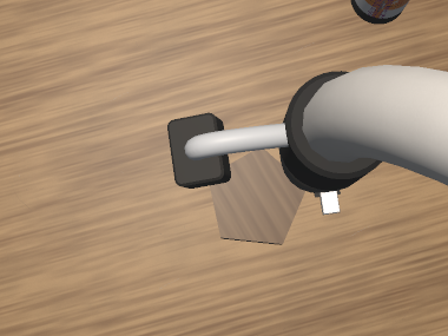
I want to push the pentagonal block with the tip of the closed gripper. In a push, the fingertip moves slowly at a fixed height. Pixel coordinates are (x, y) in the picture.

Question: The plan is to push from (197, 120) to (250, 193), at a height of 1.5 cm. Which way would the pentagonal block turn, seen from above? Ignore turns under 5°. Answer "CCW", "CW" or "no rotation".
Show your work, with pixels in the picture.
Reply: In the picture, it goes mostly down.
The center of mass is at (255, 199).
The push's line passes through the center of mass.
Pushing down, through the center of mass, slides it with almost no turn.
Answer: no rotation
